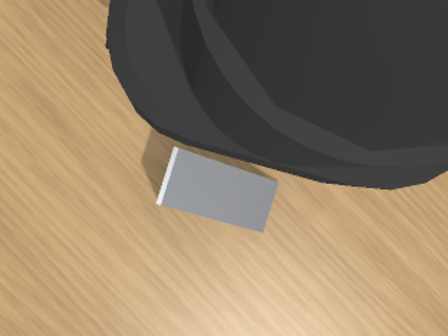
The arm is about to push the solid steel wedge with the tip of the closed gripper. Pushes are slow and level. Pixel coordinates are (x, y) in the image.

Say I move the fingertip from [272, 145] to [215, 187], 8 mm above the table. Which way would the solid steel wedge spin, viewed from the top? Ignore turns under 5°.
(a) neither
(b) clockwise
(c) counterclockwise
b
